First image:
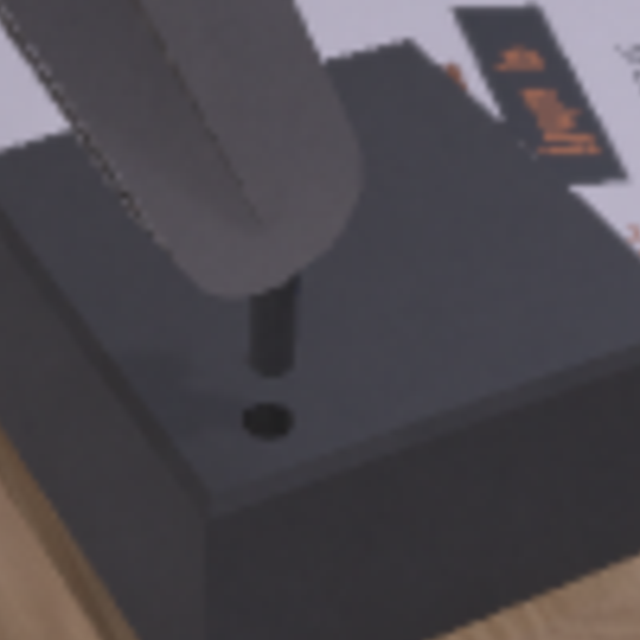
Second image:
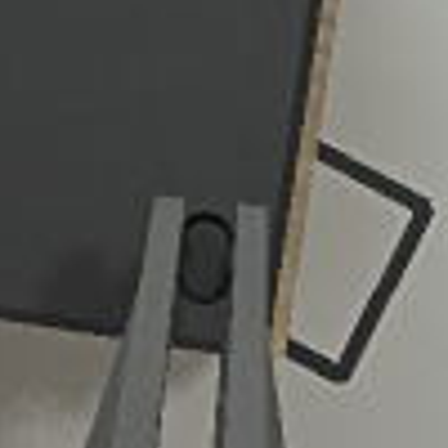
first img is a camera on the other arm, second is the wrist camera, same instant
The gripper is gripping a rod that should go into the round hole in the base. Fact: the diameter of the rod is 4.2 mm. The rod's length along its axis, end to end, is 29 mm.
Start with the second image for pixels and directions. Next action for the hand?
It's lined up and straight, so slide it straight in.

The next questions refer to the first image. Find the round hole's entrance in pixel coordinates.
(268, 421)

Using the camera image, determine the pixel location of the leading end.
(271, 366)

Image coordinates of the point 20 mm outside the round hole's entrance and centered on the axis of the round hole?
(277, 251)

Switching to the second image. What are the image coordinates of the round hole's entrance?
(205, 238)

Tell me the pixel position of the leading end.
(205, 244)

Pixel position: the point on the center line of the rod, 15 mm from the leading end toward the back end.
(204, 259)

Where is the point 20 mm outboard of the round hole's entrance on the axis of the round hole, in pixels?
(204, 257)

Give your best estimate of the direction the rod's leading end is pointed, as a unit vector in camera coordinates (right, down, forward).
[-0.04, 0.15, 0.99]

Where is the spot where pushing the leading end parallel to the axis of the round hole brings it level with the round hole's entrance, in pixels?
(205, 238)

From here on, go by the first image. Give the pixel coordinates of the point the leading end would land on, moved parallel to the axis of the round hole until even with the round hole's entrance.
(268, 421)

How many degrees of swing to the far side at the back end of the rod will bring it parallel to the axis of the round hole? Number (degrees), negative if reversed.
0

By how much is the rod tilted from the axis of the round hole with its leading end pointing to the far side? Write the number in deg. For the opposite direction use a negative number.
0
